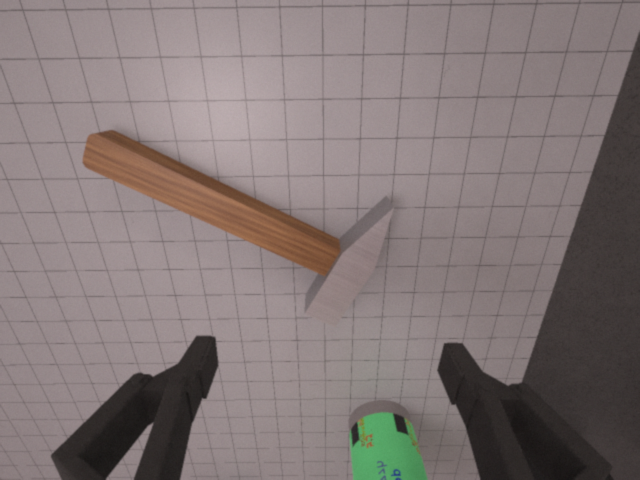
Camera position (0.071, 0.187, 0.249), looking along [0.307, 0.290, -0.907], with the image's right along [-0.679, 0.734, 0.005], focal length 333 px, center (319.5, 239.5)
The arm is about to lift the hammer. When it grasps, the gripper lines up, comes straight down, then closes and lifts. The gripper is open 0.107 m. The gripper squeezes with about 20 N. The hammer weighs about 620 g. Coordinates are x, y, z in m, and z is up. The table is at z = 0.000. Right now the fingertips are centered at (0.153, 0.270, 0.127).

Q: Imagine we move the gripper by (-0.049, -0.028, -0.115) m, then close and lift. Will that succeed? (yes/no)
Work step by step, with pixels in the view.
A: Open fingertips: (268, 176) and (416, 181)
Their height above the table: 0.013 m
Way in: clear.
Between the pads: nothing. They close 0.006 m to the side of it.
Answer: no
